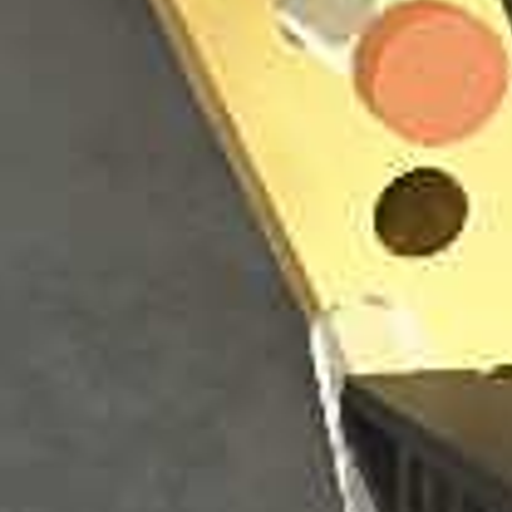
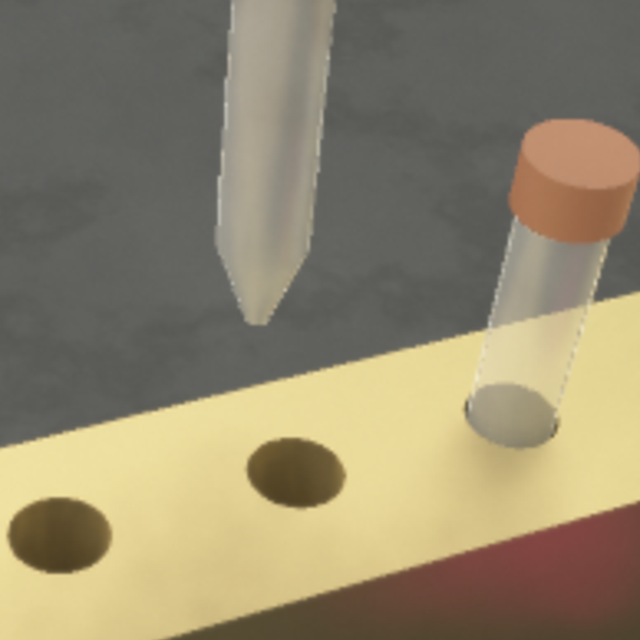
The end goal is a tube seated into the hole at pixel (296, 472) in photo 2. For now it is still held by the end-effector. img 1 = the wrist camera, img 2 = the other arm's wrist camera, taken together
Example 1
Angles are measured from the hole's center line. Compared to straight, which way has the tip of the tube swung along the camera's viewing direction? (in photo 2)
Toward the camera
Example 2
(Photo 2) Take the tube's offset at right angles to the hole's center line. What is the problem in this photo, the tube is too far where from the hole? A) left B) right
A
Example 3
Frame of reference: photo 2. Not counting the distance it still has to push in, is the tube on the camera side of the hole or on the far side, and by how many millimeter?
On the far side, 10.4 mm.
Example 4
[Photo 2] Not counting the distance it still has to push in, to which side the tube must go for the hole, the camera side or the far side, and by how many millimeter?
To the camera side, 10.4 mm.
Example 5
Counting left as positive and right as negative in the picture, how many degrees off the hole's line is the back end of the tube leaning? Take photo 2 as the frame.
2°
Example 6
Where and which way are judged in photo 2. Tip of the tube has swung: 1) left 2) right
2
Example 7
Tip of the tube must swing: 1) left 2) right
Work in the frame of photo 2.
1
